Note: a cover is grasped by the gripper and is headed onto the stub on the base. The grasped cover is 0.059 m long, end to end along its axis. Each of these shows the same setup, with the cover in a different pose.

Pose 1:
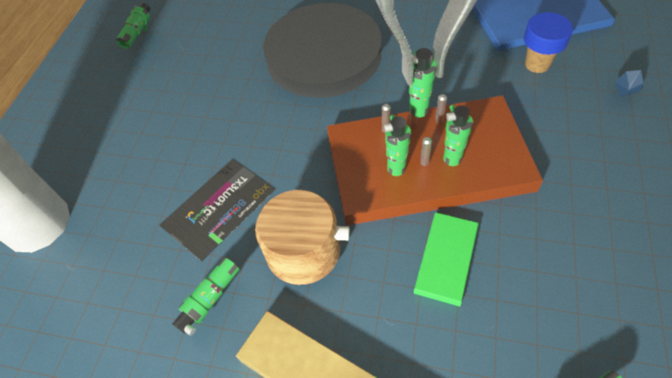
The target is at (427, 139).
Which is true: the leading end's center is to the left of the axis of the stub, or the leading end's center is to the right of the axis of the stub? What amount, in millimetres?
left, 9 mm

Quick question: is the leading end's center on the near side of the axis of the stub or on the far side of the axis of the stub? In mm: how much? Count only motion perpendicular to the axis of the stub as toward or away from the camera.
far side, 24 mm

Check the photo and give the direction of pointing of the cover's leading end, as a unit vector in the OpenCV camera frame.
[0.07, 0.55, 0.83]

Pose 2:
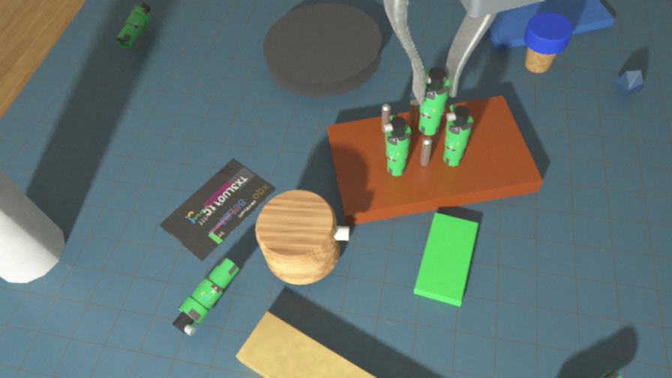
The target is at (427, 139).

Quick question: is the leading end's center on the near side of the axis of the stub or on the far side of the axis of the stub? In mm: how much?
far side, 2 mm

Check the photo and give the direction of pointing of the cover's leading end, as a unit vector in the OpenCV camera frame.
[0.06, 0.50, 0.86]
